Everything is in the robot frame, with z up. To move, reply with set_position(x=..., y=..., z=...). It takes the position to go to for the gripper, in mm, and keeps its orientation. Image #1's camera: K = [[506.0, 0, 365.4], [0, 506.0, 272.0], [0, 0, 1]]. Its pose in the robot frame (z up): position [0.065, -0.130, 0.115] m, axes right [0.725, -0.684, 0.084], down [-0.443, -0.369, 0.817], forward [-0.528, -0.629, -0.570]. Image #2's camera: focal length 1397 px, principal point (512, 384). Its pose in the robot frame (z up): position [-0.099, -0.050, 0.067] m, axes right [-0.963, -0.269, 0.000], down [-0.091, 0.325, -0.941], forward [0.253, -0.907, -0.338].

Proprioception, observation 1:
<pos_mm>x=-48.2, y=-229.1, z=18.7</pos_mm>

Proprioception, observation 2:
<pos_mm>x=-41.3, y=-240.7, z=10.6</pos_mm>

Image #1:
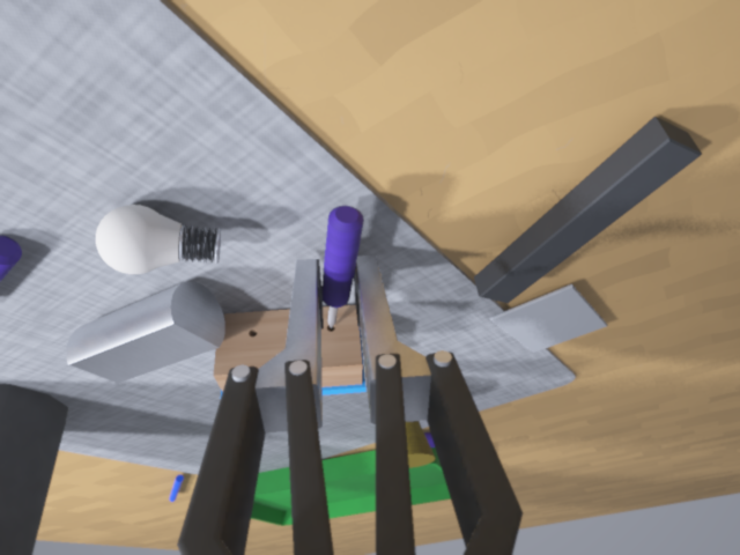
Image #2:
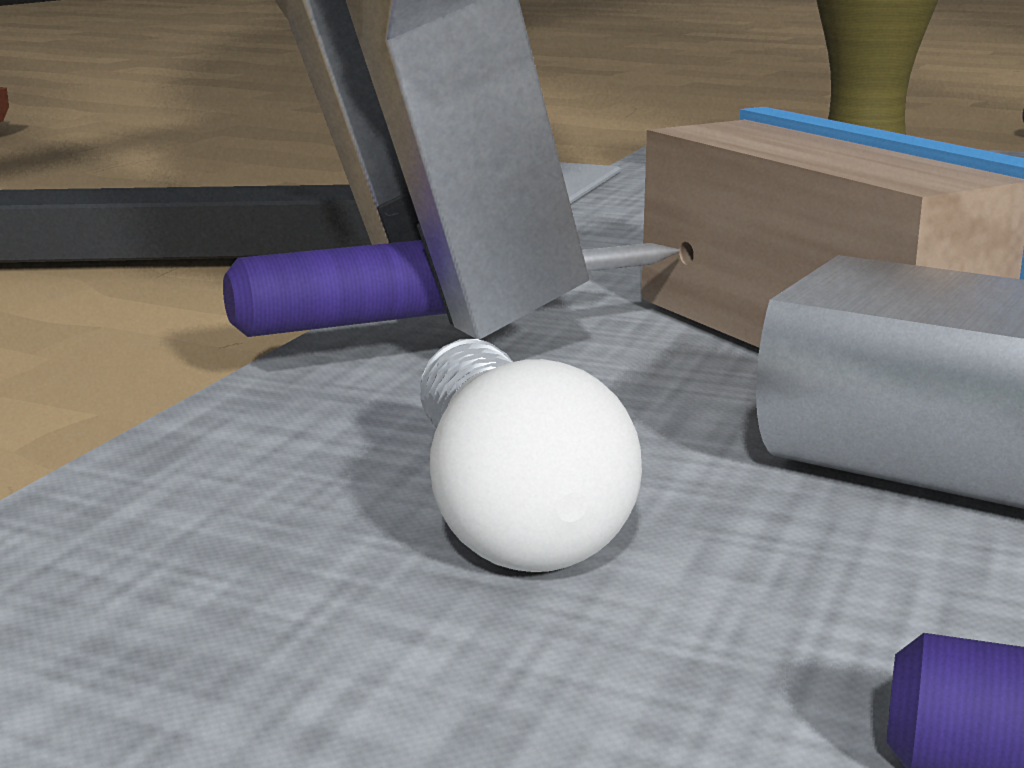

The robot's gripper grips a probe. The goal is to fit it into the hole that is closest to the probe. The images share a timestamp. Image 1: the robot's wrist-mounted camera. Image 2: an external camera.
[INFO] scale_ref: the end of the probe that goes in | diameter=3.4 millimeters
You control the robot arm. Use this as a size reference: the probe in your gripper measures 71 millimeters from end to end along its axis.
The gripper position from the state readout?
x=-41.3, y=-240.7, z=10.6
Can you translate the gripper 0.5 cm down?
set_position(x=-41.3, y=-240.7, z=5.6)
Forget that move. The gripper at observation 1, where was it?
x=-48.2, y=-229.1, z=18.7
